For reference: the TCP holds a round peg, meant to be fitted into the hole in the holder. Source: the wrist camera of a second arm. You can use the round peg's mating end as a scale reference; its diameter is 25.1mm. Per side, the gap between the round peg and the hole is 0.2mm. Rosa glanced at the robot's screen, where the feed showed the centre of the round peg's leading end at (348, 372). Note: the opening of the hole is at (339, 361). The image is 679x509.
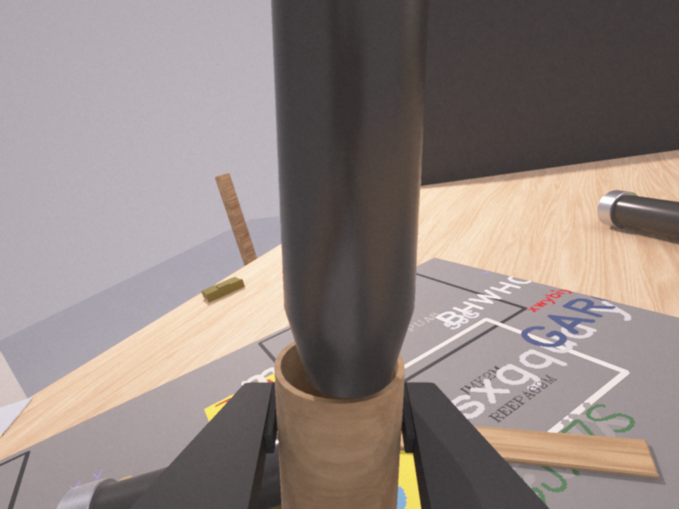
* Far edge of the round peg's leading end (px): (348, 351)
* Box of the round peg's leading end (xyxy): [306, 351, 391, 397]
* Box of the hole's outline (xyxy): [280, 333, 398, 398]
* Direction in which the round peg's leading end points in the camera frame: [0.00, 0.96, 0.27]
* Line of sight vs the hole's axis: 58 degrees
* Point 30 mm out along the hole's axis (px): (339, 228)
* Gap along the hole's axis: 1.3 mm
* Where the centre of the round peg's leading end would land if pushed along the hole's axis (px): (348, 377)
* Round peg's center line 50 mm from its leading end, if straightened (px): (350, 113)
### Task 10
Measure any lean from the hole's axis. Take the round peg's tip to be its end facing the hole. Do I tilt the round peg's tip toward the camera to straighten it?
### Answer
No.
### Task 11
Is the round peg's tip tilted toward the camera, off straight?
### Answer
Yes.
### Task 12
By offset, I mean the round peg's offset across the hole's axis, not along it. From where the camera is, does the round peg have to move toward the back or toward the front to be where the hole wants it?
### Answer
back
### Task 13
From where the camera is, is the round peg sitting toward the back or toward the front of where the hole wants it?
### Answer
front
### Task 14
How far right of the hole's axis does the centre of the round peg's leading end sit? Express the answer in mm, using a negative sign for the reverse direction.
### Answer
+2.0
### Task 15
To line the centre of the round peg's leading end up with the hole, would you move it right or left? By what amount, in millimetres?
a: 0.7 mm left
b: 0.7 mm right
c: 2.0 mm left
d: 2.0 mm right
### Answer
c
